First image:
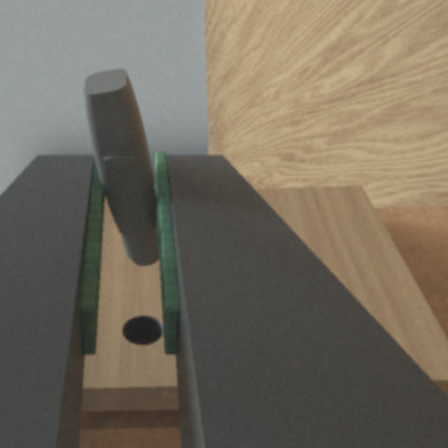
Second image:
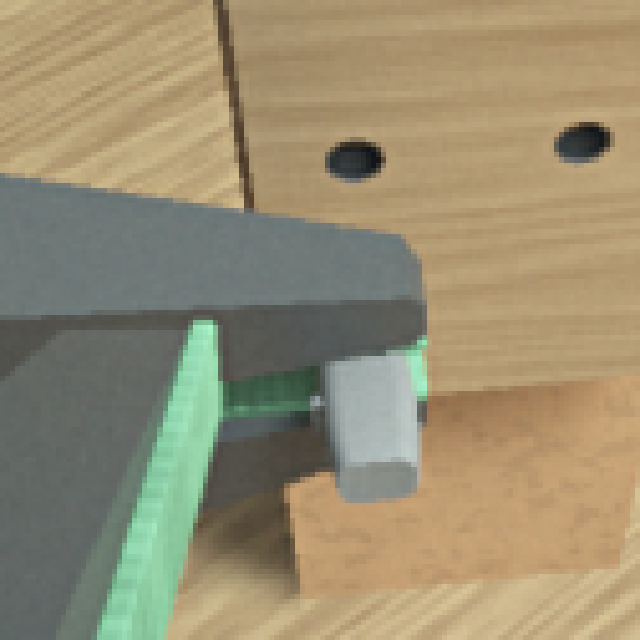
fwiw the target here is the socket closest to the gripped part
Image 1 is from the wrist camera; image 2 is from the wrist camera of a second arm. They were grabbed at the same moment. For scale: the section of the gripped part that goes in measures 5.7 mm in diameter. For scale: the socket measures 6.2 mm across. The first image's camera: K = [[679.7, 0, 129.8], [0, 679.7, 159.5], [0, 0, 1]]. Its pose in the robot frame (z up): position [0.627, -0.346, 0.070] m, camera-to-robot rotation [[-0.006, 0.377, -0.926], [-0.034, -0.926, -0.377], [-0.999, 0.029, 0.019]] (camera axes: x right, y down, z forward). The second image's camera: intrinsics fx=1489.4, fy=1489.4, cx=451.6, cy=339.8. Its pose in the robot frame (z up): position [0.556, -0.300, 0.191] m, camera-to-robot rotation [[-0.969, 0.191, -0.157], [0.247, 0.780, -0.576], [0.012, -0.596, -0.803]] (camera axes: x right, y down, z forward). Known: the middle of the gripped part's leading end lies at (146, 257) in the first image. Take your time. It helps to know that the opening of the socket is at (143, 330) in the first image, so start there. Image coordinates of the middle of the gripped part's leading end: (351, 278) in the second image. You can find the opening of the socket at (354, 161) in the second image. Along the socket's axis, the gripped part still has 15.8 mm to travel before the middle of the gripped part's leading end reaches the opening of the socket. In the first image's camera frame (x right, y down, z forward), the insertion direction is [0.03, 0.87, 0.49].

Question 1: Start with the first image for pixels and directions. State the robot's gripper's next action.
Tilt the gripped part's tail end 9° to the right, pivoting on its tip. Shift the gripped part 0.9 mm to the left and 1.7 mm away from the viewer. Then slide it straight in.
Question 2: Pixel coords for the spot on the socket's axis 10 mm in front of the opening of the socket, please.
(141, 281)
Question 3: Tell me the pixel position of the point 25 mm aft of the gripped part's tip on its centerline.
(110, 103)
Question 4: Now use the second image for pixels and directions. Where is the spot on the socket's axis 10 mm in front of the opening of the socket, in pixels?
(362, 229)
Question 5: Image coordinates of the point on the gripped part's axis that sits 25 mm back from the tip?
(374, 456)
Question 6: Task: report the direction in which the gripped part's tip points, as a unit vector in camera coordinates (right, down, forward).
[-0.13, -0.69, 0.71]
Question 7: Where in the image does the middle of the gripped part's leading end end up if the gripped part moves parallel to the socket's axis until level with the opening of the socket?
(339, 168)
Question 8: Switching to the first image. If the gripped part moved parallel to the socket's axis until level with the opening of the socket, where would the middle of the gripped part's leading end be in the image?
(148, 337)
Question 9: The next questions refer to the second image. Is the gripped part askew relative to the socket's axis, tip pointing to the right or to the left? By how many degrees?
Left, 1°
